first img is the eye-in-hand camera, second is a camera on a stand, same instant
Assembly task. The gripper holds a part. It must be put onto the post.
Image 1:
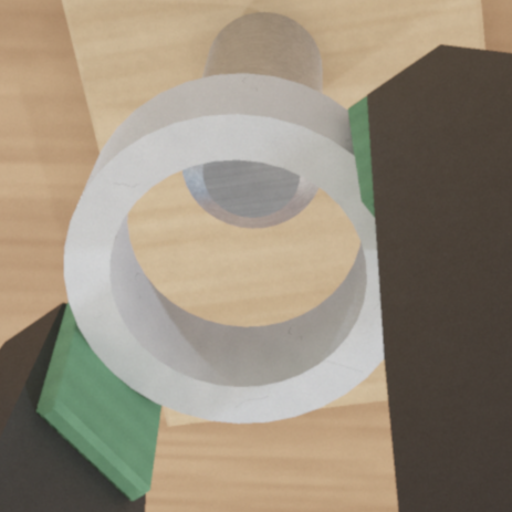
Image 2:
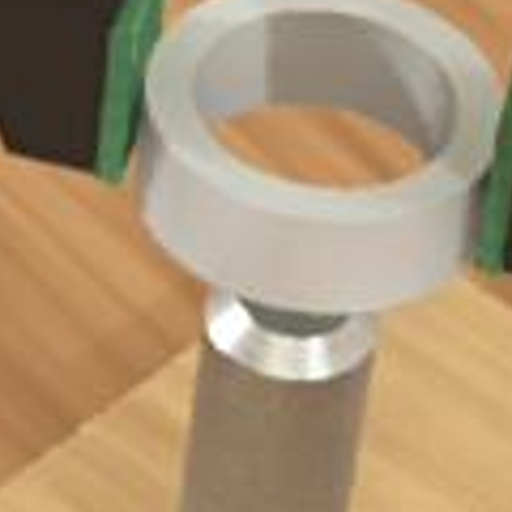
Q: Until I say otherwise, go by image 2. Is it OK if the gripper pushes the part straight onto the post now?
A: Yes. It's lined up and straight, so slide it straight on.
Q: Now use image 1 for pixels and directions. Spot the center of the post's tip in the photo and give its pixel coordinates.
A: (251, 173)
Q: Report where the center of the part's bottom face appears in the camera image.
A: (244, 225)
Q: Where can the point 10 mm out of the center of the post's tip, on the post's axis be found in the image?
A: (245, 224)
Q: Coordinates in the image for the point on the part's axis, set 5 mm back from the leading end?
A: (241, 255)
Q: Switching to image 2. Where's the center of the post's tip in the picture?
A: (295, 297)
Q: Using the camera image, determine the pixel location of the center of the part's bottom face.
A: (310, 191)
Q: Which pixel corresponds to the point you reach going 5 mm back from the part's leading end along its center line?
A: (319, 138)
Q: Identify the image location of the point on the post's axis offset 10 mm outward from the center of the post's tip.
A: (311, 192)
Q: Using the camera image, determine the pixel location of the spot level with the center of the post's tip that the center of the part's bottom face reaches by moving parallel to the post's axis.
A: (294, 296)
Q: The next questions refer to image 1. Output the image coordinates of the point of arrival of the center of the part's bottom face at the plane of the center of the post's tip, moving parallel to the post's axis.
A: (251, 173)
